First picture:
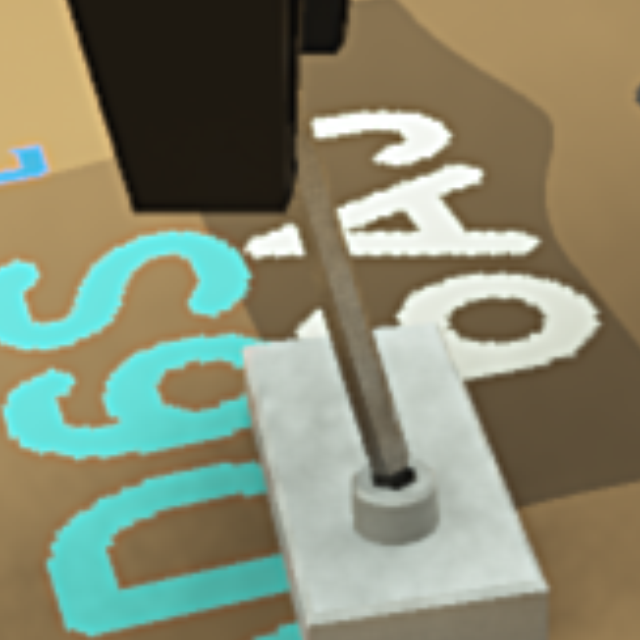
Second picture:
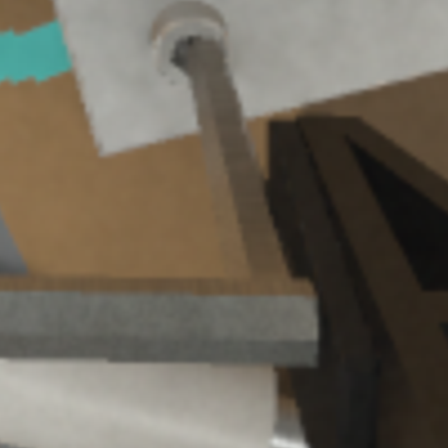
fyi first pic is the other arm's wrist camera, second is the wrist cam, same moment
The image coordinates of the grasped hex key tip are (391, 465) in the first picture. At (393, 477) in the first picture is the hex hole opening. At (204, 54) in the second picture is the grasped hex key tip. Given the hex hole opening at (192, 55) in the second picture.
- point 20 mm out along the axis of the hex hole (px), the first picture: (384, 250)
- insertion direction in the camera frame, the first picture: [-0.05, 0.80, 0.60]
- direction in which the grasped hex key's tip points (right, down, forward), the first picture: [0.15, 0.76, 0.63]
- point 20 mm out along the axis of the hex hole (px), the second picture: (216, 175)
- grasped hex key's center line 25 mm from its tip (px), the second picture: (226, 139)
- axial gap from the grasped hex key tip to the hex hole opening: 0.4 mm
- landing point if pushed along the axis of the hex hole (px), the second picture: (204, 52)
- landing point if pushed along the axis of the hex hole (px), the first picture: (391, 469)
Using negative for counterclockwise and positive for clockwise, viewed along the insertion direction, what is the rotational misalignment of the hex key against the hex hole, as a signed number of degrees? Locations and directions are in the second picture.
+15°
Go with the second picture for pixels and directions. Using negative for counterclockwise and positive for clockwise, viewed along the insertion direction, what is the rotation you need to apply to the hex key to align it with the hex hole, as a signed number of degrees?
-15°
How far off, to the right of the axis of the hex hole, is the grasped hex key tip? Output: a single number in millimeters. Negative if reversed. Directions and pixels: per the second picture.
+1.1
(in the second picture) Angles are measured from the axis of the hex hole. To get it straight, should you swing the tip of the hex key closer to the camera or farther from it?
closer
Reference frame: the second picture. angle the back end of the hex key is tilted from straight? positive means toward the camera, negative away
+12°
